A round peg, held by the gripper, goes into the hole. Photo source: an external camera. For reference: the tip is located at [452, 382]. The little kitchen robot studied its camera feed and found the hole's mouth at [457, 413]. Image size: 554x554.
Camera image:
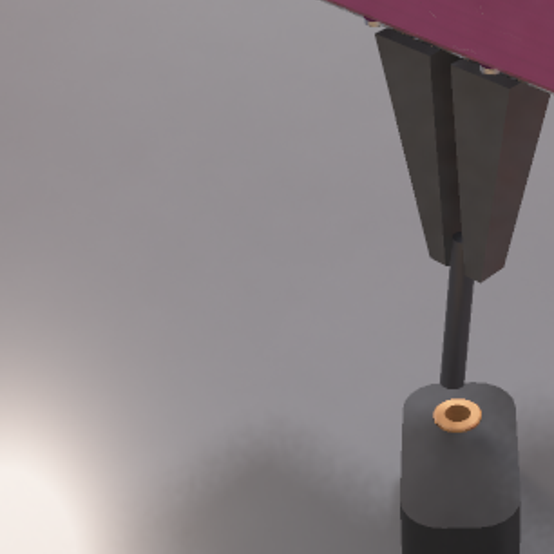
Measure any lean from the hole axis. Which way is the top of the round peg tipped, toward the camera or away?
away
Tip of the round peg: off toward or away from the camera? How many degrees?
Toward, 5°
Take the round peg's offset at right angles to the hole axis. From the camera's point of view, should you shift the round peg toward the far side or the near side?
The near side
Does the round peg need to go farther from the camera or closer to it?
Closer to the camera, by 2 mm.
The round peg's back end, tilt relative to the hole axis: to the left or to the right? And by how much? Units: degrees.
5 degrees right
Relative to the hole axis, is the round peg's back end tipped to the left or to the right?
Right
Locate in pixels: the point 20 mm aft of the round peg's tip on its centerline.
[458, 314]
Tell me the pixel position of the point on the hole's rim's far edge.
[457, 404]
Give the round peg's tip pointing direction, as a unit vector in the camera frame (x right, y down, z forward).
[-0.09, 0.90, 0.43]
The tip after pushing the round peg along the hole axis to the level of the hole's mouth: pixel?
[452, 408]
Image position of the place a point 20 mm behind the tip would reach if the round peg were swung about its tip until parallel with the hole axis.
[451, 318]
